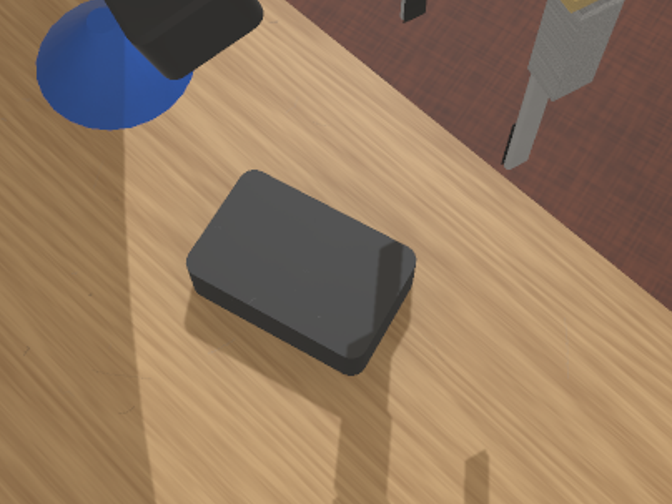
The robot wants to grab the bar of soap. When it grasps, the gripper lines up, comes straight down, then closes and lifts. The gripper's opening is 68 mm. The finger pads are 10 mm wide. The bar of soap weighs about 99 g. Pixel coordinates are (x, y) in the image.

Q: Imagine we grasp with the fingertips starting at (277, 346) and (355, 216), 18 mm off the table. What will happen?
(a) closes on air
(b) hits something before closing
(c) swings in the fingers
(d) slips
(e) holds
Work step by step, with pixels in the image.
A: Way in: clear.
The fingers overlap it by 8 mm from their tips.
Width at the pads: 55 mm
Once gripped, the pads press on it head-on.
Weight: about 99 g
Center of mass: (302, 271), 9 mm horizontally from the middle of where it's gripped
The pads can hold that.
Answer: e
